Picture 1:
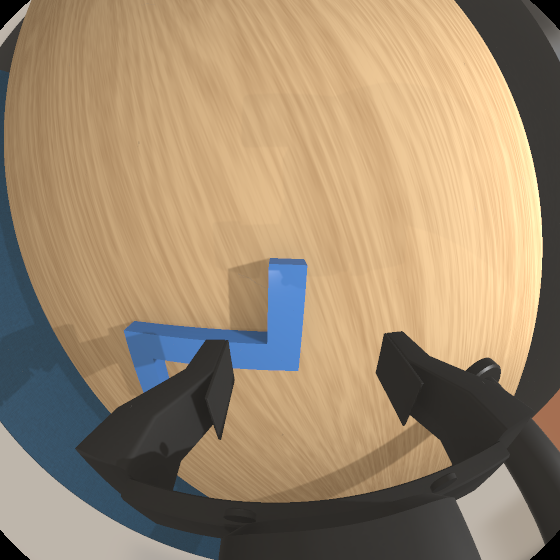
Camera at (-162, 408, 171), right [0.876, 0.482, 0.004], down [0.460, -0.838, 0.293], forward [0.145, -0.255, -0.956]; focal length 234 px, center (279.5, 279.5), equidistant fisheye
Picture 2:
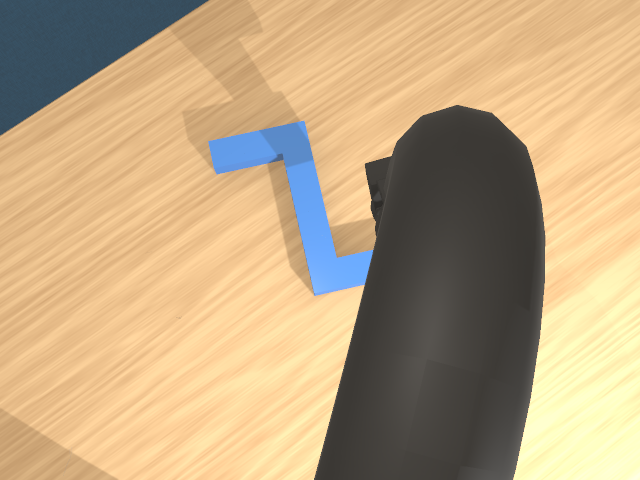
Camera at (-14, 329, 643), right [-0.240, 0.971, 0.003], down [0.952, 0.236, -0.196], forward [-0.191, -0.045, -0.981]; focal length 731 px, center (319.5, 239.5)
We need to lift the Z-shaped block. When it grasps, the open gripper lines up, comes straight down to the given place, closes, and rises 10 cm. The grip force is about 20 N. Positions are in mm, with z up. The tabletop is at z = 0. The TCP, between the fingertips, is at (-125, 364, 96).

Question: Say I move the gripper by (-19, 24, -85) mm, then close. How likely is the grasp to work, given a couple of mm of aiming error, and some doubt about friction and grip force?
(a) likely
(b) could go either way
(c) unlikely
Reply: b

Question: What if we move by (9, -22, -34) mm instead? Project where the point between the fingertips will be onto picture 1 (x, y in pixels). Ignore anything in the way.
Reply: (294, 357)

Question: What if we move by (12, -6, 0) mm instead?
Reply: (324, 379)

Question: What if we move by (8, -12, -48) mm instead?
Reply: (299, 332)

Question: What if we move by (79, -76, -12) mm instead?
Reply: (340, 457)

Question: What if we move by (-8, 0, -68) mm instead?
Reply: (286, 293)

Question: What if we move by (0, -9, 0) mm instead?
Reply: (296, 374)

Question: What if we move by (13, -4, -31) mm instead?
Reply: (317, 339)
